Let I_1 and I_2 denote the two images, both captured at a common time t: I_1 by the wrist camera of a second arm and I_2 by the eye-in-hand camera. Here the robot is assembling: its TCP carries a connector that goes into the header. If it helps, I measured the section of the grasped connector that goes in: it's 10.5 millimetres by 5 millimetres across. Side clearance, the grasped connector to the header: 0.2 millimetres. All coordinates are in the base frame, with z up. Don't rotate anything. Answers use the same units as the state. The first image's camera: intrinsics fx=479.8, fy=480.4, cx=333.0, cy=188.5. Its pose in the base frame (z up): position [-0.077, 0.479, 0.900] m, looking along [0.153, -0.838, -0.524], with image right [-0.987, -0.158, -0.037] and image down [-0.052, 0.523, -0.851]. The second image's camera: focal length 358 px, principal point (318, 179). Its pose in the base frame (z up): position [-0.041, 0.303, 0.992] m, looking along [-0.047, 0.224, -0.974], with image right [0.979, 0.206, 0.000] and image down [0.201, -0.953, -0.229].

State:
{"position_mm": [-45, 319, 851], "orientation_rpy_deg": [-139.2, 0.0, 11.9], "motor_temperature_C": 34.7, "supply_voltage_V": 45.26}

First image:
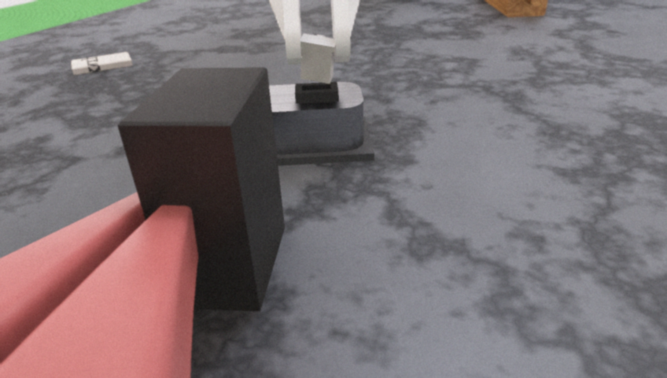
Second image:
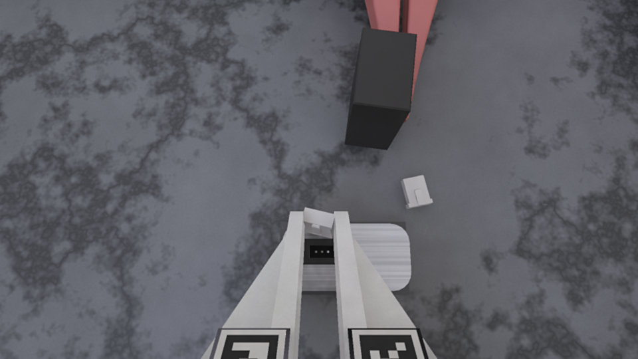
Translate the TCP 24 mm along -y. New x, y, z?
[-45, 295, 851]
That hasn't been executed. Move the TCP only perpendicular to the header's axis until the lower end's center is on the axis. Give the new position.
[-43, 311, 851]
